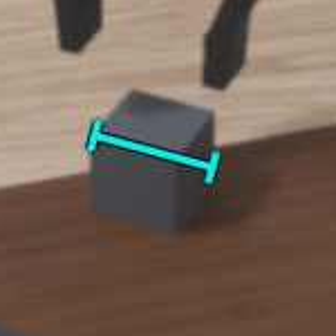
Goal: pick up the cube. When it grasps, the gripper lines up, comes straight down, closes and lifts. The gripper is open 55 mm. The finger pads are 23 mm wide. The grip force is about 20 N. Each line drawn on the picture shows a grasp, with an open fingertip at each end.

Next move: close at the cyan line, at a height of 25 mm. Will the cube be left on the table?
No
